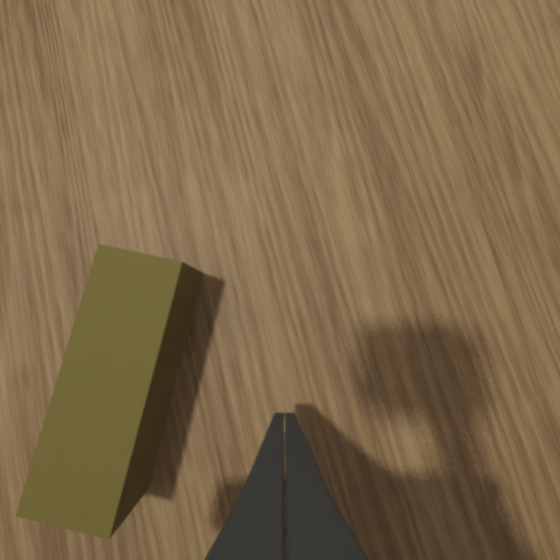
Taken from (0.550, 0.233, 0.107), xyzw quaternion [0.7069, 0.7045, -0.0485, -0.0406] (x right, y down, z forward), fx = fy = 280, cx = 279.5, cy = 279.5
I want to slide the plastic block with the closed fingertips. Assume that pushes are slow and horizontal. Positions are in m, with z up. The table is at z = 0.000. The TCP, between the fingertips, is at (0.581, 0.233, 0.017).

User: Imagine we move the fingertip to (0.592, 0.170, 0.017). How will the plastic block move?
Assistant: It slides, and turns clockwise by about 30° (seen from above).

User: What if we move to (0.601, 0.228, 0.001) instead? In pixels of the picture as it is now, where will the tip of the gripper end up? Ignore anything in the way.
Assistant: (269, 459)

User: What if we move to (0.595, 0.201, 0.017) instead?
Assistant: (175, 464)

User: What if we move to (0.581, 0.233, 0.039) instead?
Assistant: (284, 451)

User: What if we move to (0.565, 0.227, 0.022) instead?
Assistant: (261, 366)

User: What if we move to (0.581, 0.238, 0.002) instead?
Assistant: (296, 401)

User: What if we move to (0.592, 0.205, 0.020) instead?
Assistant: (186, 461)
